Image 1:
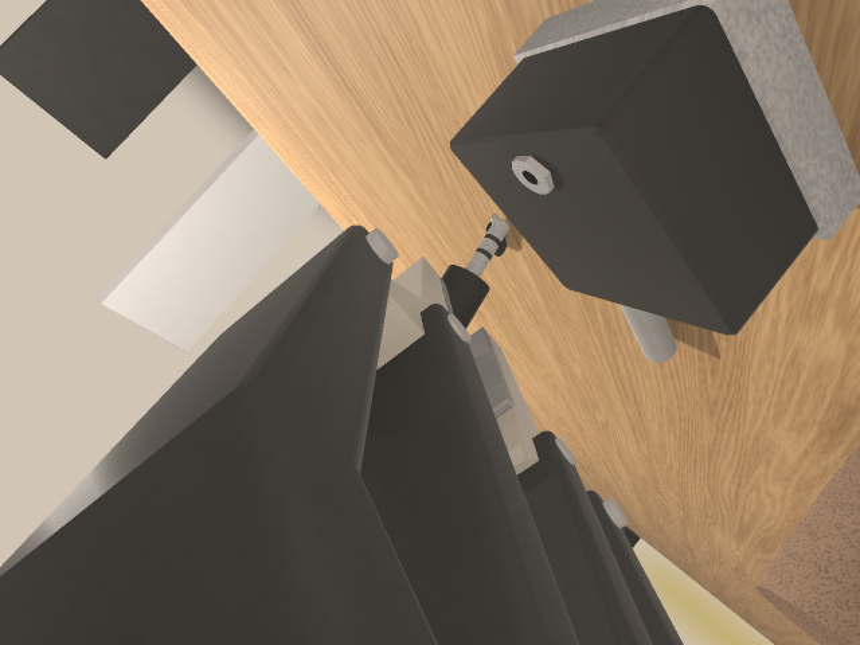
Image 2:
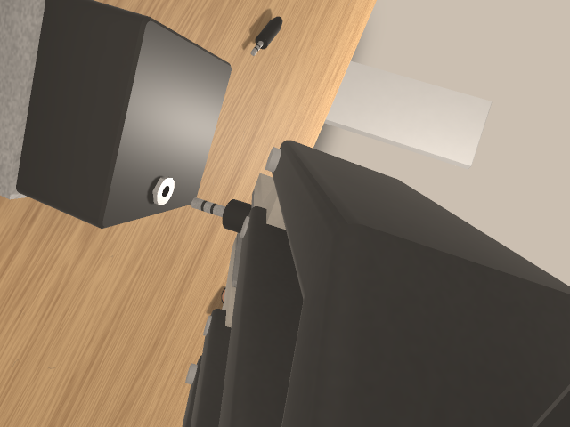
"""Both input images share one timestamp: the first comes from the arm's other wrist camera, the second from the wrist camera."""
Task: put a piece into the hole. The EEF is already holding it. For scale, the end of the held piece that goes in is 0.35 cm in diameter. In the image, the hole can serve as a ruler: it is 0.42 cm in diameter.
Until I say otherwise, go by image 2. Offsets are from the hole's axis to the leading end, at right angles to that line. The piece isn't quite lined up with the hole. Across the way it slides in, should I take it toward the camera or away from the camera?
away
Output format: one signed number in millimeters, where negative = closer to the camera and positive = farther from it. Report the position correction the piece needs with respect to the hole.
2.6
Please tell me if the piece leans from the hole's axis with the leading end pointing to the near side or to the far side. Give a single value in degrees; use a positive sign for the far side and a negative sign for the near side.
9
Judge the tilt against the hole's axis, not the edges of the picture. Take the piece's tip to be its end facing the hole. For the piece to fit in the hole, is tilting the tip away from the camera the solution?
No
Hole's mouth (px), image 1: (530, 177)
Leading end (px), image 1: (503, 222)
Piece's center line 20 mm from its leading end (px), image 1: (454, 303)
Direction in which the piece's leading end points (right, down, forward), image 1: [0.52, -0.84, 0.16]
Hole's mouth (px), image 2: (165, 191)
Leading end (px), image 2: (193, 202)
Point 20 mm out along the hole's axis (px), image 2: (218, 212)
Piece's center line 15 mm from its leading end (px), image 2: (233, 214)
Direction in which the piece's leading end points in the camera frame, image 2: [-0.90, -0.27, 0.34]
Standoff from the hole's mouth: 0.0117 m
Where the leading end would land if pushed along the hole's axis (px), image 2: (162, 190)
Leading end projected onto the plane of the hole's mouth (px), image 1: (539, 180)
